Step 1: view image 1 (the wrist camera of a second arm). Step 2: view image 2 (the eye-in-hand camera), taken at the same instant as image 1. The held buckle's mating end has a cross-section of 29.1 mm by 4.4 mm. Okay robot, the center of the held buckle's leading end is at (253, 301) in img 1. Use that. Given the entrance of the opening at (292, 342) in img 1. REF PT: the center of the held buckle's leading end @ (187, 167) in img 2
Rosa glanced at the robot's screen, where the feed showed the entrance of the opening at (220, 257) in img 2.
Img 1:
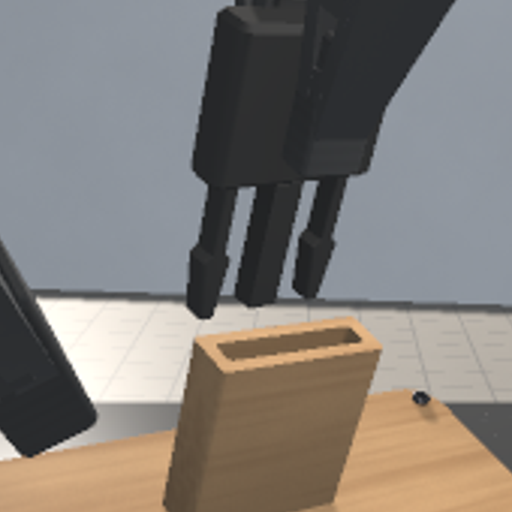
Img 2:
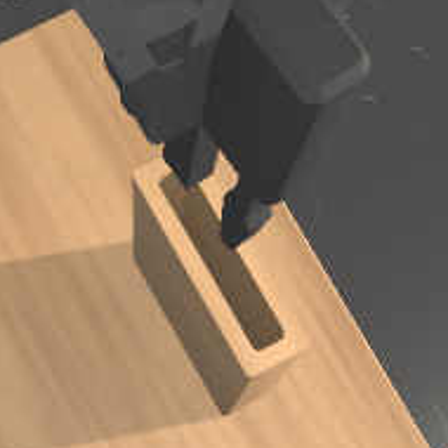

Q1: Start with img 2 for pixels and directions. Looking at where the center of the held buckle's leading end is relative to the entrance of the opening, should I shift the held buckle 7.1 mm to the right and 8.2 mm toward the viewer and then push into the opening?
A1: Not yet. Twist the held buckle 6.6° clockwise, as seen from its tail end. Then make that move, and guide it straight in.
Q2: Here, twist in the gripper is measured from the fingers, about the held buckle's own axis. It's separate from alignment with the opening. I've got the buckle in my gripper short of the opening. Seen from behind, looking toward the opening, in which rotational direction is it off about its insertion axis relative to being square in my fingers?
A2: Counter-clockwise
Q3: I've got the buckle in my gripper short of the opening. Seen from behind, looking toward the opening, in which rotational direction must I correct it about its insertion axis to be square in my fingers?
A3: Clockwise
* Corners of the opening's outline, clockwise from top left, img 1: (213, 343), (349, 325), (365, 341), (229, 361)
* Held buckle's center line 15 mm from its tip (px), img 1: (272, 219)
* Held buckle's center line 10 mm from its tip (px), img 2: (193, 133)
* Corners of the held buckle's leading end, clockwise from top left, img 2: (119, 100), (144, 84), (256, 234), (230, 251)
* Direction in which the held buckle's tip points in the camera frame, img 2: [-0.05, 0.14, 0.99]
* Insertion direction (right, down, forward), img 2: [-0.03, 0.14, 0.99]
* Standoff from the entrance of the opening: 9.7 mm
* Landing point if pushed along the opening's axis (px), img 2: (183, 195)
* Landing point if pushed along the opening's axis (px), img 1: (242, 350)
